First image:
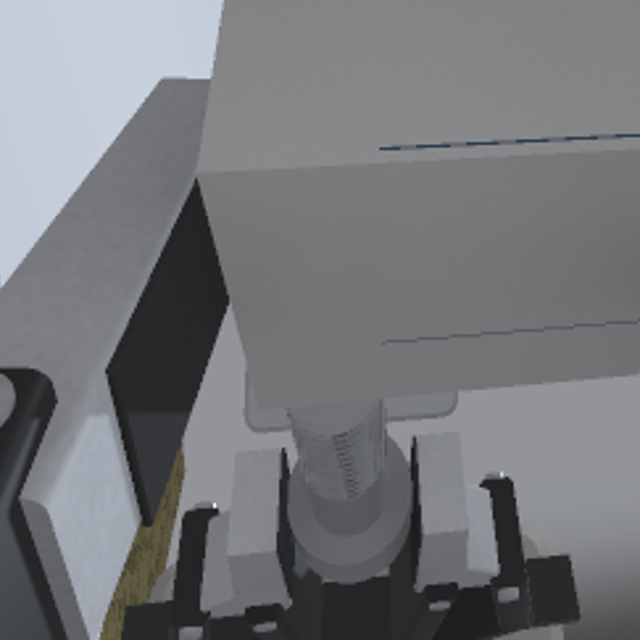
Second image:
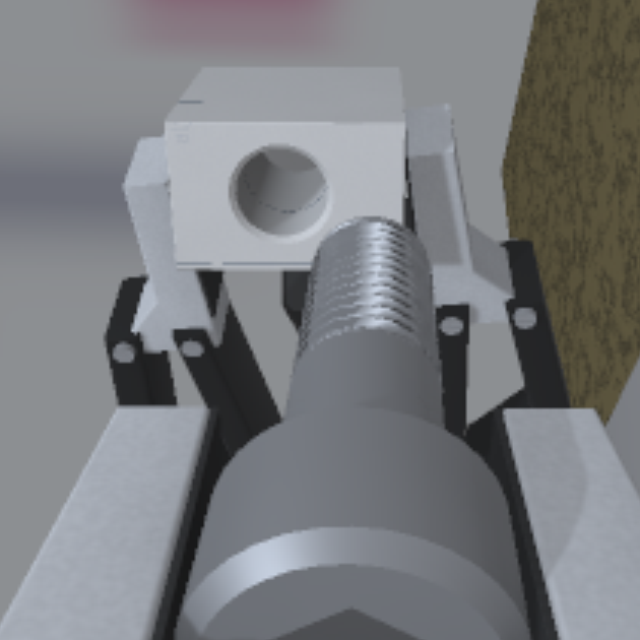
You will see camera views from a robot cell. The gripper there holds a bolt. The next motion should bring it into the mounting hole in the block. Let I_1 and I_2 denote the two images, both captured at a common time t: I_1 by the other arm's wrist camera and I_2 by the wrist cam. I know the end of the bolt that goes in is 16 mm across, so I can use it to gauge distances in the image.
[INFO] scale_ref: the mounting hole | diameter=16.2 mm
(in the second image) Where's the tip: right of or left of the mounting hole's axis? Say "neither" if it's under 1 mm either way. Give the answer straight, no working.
Right
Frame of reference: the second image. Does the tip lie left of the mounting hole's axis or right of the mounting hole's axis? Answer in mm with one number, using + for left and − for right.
-14.9
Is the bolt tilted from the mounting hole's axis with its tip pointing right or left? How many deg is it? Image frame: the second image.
1.1 degrees right
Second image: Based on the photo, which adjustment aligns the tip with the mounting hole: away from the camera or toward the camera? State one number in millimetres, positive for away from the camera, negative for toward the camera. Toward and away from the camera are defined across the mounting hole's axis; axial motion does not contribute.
7.1
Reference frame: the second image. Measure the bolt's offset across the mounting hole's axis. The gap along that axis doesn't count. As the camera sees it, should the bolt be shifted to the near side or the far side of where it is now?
the far side
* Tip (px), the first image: (333, 381)
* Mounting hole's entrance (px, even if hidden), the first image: (449, 267)
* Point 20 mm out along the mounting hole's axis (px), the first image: (442, 343)
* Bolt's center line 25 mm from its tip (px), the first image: (342, 440)
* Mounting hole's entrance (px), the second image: (281, 195)
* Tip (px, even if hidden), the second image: (371, 269)
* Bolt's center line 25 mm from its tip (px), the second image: (366, 366)
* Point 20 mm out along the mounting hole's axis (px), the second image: (269, 240)
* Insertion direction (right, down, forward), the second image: [0.02, -0.43, 0.90]
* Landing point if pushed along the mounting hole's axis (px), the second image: (371, 168)
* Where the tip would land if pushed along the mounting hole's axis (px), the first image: (318, 239)
